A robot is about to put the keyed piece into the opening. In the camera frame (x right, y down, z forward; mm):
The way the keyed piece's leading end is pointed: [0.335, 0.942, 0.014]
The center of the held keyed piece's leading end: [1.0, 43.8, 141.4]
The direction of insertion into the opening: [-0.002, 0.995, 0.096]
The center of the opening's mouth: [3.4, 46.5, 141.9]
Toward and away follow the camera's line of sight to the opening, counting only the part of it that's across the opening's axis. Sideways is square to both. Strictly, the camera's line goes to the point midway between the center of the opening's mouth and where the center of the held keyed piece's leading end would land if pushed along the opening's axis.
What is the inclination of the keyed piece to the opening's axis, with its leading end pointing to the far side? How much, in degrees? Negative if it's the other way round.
-4
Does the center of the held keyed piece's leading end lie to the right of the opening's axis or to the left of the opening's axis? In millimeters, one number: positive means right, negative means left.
-2.4
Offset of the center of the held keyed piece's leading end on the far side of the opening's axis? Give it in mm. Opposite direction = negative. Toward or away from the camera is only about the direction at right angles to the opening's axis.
-0.3
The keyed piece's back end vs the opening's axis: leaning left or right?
Left
